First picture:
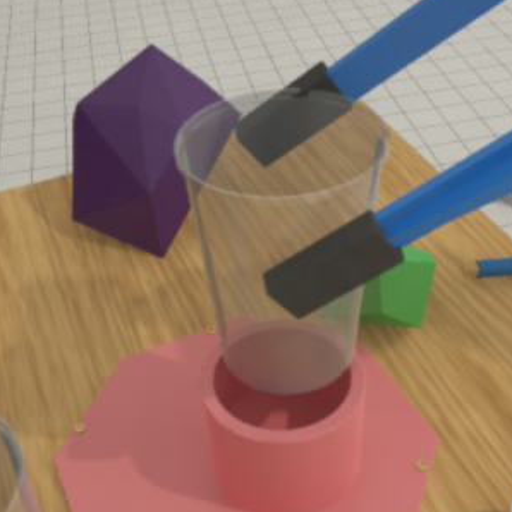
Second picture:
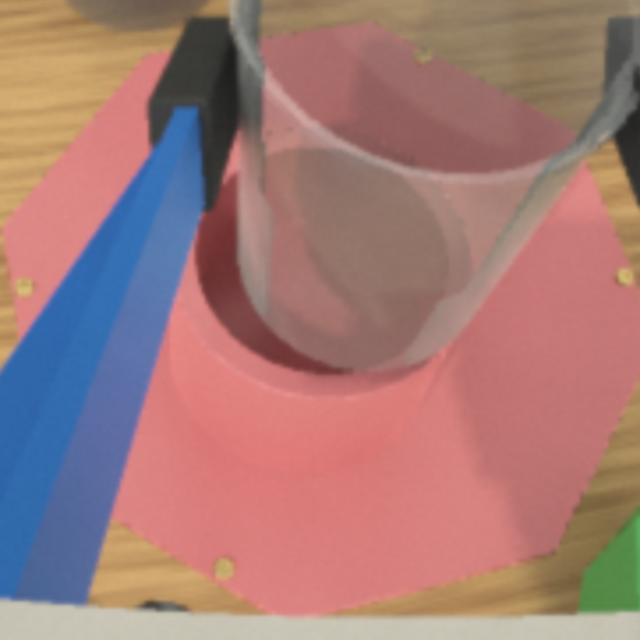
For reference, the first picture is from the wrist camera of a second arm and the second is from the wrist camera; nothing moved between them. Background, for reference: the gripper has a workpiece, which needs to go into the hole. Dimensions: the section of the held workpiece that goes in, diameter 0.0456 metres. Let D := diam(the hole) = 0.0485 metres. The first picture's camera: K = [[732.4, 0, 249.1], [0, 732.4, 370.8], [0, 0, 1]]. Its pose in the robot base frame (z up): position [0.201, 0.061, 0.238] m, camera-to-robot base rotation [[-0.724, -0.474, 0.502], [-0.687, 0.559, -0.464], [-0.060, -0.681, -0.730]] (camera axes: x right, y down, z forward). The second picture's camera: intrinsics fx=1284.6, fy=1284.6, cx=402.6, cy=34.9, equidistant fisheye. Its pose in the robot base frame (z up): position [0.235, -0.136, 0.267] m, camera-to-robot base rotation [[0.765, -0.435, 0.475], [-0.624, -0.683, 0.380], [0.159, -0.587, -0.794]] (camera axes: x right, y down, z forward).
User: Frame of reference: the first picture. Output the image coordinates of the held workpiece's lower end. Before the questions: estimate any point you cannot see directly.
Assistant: (287, 345)
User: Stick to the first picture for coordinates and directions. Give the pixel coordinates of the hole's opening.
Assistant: (281, 375)
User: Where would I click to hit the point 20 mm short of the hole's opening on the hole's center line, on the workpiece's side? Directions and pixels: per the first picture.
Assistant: (280, 334)
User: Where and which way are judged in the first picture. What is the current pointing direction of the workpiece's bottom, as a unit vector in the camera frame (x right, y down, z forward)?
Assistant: [0.06, 0.69, 0.72]
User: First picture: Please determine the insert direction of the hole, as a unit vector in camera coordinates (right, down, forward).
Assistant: [0.06, 0.68, 0.73]
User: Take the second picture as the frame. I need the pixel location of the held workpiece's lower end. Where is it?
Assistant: (363, 255)
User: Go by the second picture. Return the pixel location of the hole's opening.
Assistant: (323, 255)
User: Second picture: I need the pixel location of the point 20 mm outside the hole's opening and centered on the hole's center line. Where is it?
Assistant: (335, 205)
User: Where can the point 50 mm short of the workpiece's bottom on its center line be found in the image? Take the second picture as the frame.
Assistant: (410, 108)
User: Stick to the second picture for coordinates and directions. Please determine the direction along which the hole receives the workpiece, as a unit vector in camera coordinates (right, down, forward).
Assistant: [-0.16, 0.59, 0.79]
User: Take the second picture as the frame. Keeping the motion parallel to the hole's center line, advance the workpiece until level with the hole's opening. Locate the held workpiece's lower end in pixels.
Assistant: (357, 274)
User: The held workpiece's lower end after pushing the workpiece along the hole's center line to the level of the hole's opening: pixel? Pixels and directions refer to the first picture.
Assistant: (288, 361)
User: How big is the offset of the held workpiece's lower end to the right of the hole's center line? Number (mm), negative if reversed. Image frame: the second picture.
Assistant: +7
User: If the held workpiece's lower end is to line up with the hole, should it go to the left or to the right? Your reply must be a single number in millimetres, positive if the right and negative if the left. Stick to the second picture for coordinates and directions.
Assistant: -7
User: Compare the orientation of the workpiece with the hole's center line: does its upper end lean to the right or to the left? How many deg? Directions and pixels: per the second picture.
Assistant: 0°
